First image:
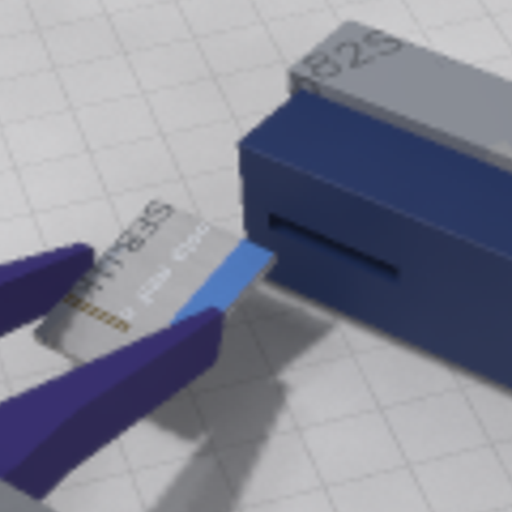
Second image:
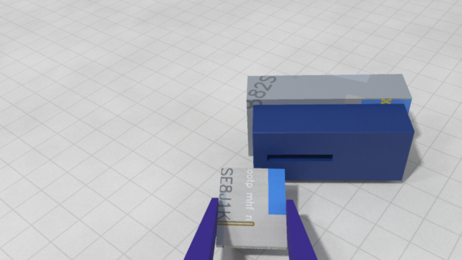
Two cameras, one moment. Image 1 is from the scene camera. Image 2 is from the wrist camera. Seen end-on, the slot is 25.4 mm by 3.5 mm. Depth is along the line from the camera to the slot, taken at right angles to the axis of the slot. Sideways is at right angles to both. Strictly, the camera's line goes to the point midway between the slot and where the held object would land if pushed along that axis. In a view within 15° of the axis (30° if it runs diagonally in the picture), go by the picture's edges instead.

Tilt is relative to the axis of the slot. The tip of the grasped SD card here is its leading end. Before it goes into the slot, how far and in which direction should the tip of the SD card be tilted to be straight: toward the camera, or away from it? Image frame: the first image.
8° away from the camera

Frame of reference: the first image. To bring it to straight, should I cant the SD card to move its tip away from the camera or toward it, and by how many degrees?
Tip away from the camera, 8°

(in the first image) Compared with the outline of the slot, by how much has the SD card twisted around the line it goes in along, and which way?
Clockwise, 2°.

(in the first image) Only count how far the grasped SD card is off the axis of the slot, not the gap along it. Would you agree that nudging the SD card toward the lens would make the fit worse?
No

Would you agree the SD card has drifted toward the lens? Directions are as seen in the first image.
No

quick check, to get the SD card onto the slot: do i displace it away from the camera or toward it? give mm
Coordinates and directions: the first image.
toward the camera, 11.1 mm

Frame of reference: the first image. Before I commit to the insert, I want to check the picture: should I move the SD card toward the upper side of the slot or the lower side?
Move it toward the lower side in the picture.

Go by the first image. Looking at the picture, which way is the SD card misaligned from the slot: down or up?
Up

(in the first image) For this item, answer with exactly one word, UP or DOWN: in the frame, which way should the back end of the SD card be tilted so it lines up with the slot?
UP

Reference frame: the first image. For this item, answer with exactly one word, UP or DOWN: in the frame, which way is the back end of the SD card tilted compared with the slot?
DOWN
